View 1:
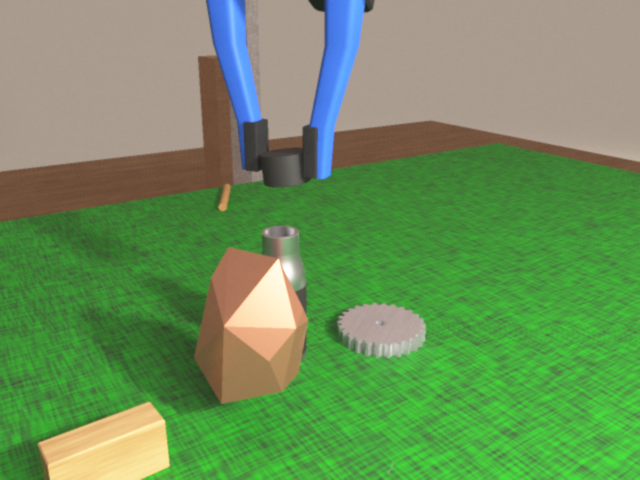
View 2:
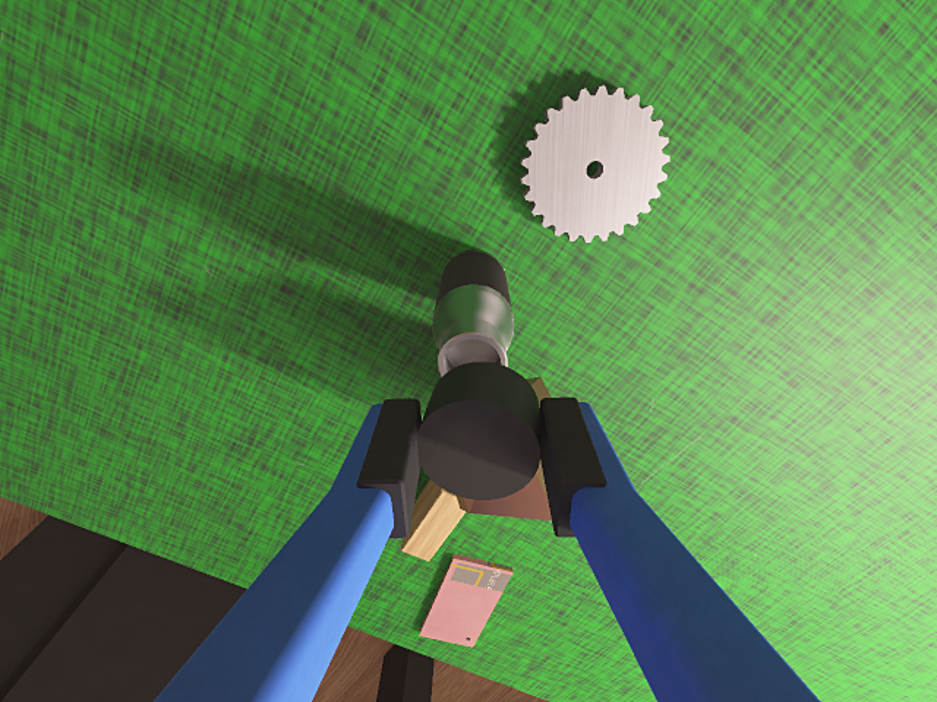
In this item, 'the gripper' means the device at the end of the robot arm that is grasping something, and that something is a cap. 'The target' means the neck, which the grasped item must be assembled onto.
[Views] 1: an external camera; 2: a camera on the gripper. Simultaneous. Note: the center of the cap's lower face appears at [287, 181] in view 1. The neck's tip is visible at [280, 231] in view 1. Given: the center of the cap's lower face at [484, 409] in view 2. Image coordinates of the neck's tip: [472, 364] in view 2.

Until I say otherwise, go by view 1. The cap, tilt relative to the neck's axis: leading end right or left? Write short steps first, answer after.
Leading end at [287, 181]
10 mm back along its center line: [285, 162]
If it were straight, that would be at [287, 163]
The difference has a component of 1.9 px left
At about 1.93 px/mm, that's 1.9 / 1.93 = 1.0 mm
Its back end leans asin(1.0 / 10) = 6° that way, so its leading end points right
=> right
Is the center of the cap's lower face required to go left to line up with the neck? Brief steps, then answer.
Leading end at [287, 181], neck at [280, 231]
Gap along the axis ≈ 27.2 mm
Pushed straight on, it lands at [288, 230]
Its miss has a component of 7.7 px right
Scale that way ≈ 1.86 px/mm
Offset = 7.7 / 1.86 = 4.1 mm
=> yes
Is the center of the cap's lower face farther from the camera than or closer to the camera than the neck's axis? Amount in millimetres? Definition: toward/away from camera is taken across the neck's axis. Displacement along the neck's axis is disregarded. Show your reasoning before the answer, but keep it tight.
View 1: leading end at [287, 181], neck at [280, 231]
View 2: leading end at [484, 409], neck at [472, 364]
Let g be the gap along the axis, d the offset away from view 1's camera, and s the offset to the right in view 1
s ≈ 4.2 mm
In view 1 it looks 26.0 mm out along the axis: 0.94 g + 0.34 d = 26.0
In view 2 it looks 10.0 mm out along the axis: 0.48 g - 0.77 d - 0.43 s = 10.0
Solving: g = 27.1 mm, d = 1.6 mm
=> farther, 1.6 mm
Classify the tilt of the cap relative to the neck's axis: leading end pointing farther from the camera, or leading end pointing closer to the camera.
closer
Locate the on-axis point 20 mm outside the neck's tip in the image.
[279, 195]
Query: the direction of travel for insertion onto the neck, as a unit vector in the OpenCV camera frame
[-0.01, 0.94, 0.35]
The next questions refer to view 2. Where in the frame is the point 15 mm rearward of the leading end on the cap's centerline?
[477, 451]
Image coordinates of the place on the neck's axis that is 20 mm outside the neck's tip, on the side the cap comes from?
[471, 403]
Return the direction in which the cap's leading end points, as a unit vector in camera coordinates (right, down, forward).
[0.12, -0.45, 0.88]
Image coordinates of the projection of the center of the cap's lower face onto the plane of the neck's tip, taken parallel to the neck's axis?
[483, 354]
